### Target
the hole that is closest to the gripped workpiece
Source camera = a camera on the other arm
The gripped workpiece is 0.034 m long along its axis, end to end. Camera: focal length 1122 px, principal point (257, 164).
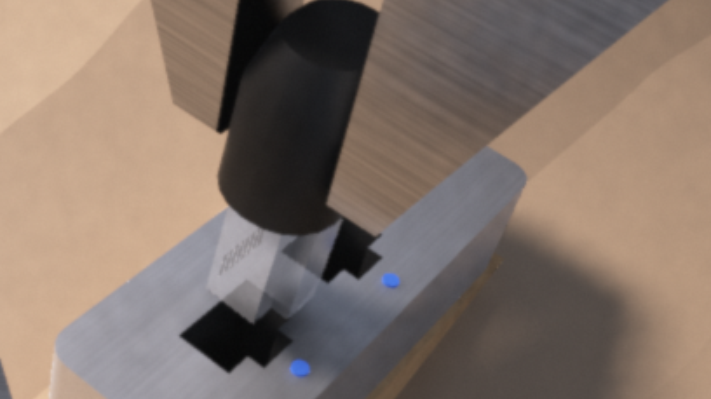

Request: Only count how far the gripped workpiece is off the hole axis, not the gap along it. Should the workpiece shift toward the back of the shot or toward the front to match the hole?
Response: Toward the front
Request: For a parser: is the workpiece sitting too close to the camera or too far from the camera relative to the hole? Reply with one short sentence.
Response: It is too far from the camera.
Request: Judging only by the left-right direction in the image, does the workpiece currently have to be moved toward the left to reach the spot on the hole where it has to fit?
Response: Yes
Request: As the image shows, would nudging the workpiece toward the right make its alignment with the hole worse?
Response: Yes
